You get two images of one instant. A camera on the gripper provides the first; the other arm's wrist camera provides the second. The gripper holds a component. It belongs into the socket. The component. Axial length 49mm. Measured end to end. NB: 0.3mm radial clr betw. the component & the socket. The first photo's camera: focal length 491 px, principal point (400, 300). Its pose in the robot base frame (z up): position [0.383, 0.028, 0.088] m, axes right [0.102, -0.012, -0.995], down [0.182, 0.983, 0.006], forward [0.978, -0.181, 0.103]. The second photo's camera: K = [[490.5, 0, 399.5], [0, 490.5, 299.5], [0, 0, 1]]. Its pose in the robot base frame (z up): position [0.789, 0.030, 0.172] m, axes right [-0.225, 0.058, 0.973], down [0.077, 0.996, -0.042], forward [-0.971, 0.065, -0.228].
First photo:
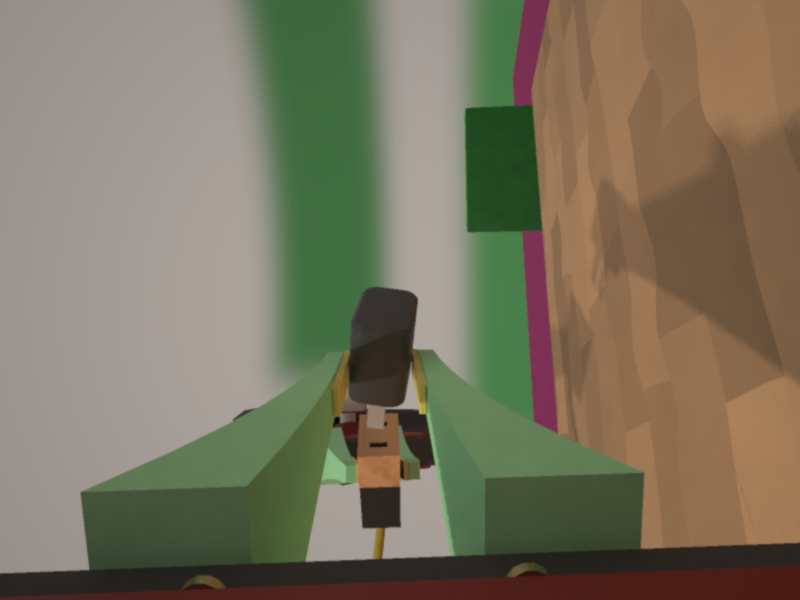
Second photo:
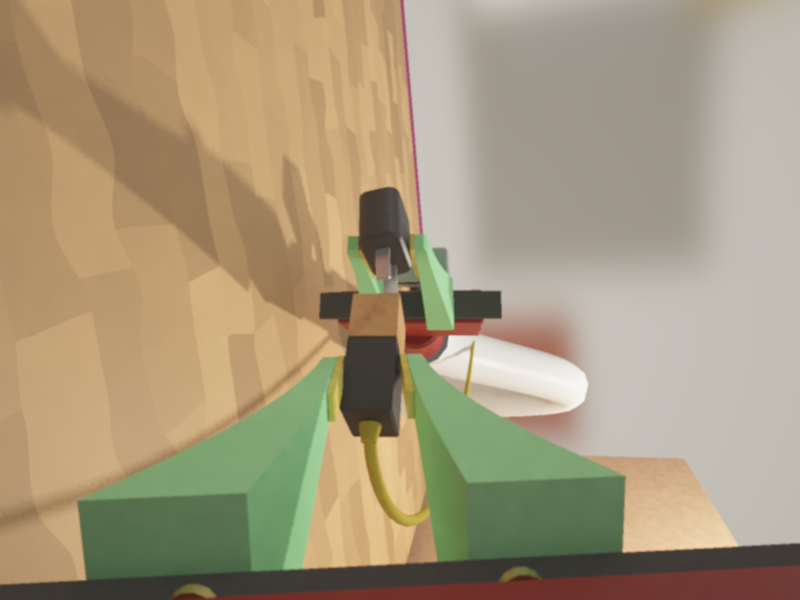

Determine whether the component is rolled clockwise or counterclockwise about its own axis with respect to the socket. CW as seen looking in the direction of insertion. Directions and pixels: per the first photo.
Clockwise
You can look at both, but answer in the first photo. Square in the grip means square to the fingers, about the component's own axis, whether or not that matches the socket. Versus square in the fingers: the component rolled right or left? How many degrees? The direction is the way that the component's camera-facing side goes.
9° left
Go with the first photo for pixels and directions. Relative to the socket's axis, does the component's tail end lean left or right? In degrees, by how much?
5° right
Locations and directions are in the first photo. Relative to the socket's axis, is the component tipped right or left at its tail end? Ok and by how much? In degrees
5° right
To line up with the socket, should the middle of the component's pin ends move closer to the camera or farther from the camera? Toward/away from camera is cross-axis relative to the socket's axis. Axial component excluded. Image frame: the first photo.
Farther
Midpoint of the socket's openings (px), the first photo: (378, 434)
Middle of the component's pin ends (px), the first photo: (377, 416)
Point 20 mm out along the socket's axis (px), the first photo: (377, 398)
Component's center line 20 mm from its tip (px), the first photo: (381, 375)
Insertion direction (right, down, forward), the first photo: [0.01, 0.87, 0.49]
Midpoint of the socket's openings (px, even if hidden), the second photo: (380, 312)
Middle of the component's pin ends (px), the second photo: (387, 287)
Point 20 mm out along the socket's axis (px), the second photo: (384, 272)
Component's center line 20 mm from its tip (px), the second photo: (386, 253)
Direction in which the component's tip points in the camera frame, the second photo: [0.04, 0.81, -0.58]
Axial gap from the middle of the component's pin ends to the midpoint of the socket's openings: 22.4 mm
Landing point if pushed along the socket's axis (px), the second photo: (383, 330)
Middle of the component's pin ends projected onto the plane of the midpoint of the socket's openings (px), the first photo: (379, 457)
